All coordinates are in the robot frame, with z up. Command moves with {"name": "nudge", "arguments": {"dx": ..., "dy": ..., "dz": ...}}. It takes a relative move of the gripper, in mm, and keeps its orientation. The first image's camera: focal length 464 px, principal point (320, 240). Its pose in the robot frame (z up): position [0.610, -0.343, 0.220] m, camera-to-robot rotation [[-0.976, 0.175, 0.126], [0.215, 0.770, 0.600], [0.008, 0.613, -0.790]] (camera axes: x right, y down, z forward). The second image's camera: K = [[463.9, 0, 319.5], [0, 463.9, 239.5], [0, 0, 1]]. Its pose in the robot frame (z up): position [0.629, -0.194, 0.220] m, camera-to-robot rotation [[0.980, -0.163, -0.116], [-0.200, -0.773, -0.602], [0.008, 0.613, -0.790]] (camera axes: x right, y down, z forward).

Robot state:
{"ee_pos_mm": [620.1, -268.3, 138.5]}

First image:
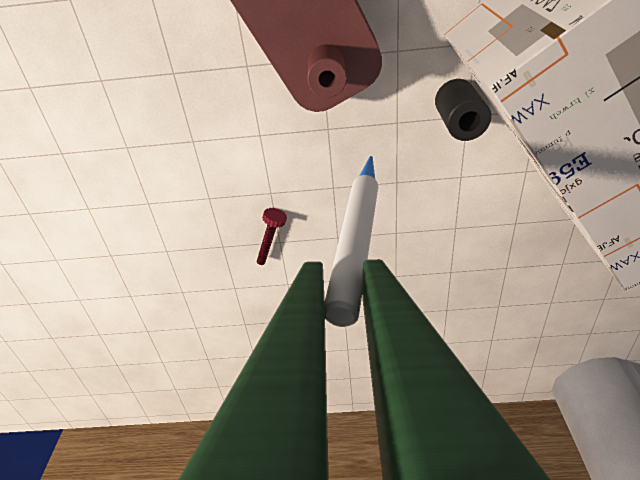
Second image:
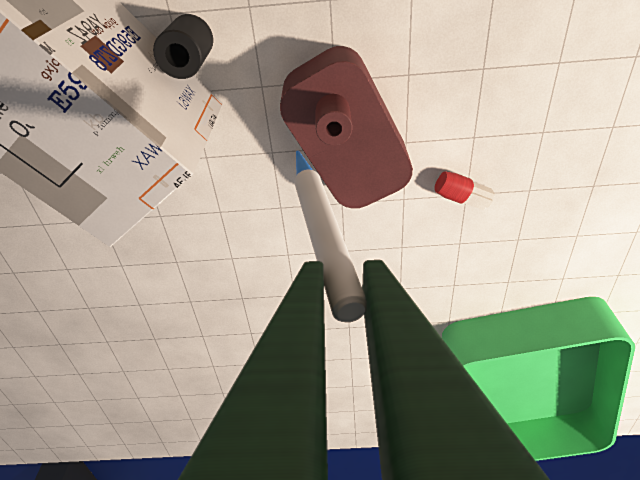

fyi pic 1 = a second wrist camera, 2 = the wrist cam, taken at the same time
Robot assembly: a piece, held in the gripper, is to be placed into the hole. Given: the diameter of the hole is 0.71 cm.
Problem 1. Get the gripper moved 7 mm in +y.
{"name": "nudge", "arguments": {"dx": 0.0, "dy": 7.0, "dz": 0.0}}
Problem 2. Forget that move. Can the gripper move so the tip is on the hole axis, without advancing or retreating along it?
{"name": "nudge", "arguments": {"dx": 11.5, "dy": -14.7, "dz": 0.0}}
